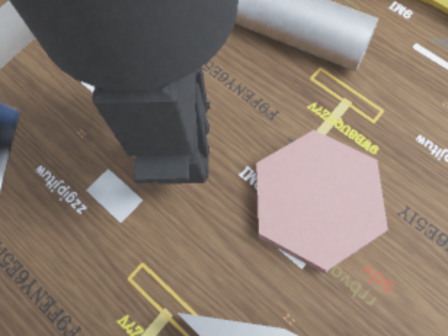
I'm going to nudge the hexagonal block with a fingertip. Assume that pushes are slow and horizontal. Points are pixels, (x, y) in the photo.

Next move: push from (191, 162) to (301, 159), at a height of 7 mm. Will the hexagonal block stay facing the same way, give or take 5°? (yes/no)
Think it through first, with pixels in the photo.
In the photo, it goes mostly right.
The center of mass is at (318, 198).
The push's line passes above the center of mass.
Pushing right, above the center of mass, turns it clockwise.
Answer: no
